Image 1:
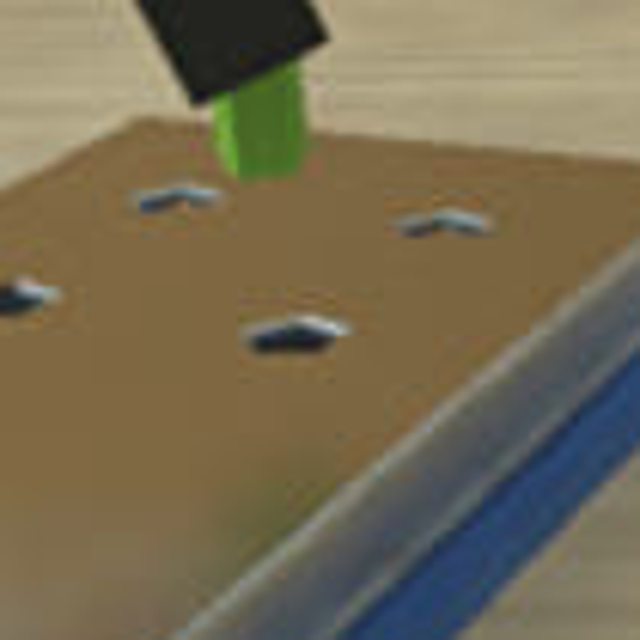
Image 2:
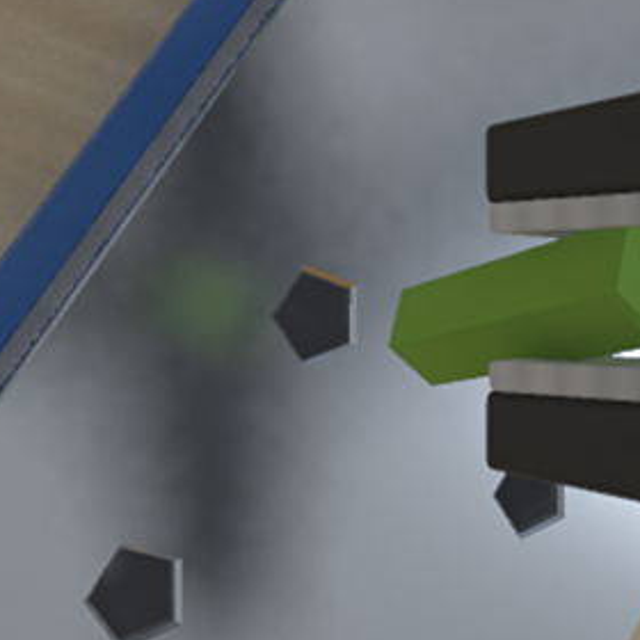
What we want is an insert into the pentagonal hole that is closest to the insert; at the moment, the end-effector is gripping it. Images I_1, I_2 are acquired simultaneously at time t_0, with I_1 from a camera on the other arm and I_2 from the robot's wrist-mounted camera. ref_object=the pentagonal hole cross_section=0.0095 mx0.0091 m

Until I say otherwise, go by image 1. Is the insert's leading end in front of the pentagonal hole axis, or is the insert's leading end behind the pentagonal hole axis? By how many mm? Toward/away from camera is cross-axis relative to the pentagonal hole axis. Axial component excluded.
behind, 1.3 mm
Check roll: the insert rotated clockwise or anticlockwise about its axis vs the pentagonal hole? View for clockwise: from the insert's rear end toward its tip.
anticlockwise
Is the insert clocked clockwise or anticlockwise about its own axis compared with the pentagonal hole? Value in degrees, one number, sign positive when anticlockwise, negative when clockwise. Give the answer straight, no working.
13.7
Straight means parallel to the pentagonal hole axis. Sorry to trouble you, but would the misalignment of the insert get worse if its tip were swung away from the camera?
Yes
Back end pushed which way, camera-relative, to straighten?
Away from the camera.
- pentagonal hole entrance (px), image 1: (293, 335)
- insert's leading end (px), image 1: (265, 162)
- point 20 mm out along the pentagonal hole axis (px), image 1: (276, 144)
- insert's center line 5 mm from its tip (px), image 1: (260, 117)
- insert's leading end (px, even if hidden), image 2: (426, 334)
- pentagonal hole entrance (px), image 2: (319, 316)
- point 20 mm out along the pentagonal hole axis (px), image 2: (430, 320)
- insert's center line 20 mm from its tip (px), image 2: (592, 293)
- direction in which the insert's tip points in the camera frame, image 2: [-0.40, 0.18, 0.90]
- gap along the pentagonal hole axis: 17.8 mm
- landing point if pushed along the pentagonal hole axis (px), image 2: (327, 329)
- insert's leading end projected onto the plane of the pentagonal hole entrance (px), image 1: (280, 332)
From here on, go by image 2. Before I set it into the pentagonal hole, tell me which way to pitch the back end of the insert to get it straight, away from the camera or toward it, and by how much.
Toward the camera by 1.9°
